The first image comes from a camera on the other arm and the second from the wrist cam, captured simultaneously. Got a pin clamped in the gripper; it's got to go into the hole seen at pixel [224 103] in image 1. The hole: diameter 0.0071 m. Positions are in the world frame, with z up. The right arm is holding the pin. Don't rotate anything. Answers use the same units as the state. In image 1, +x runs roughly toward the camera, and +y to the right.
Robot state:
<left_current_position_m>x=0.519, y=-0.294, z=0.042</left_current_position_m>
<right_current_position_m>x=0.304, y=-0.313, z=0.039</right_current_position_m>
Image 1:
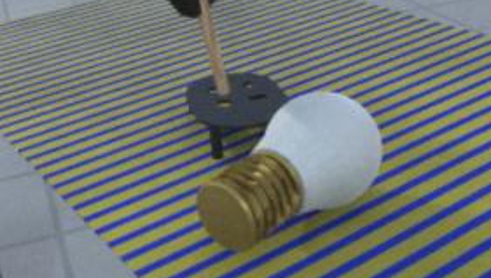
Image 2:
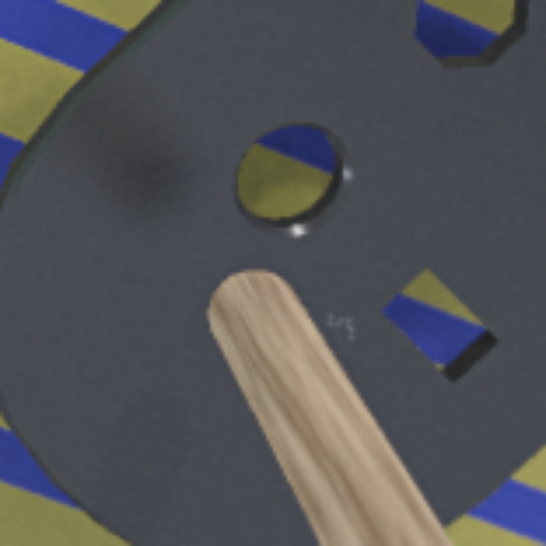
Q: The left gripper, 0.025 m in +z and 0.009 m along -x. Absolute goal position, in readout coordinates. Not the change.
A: x=0.510, y=-0.294, z=0.067
